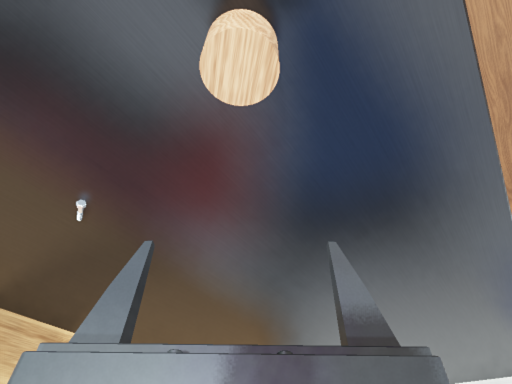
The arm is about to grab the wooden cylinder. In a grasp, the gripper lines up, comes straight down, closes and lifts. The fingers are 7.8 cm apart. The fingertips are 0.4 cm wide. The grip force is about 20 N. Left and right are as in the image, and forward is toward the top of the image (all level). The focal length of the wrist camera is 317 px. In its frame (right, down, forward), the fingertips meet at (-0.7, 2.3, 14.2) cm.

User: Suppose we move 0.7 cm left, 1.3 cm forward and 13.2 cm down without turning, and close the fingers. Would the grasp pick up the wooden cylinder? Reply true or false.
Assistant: false

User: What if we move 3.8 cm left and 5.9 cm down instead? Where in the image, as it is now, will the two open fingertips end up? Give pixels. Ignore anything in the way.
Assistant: (112, 157) and (246, 157)
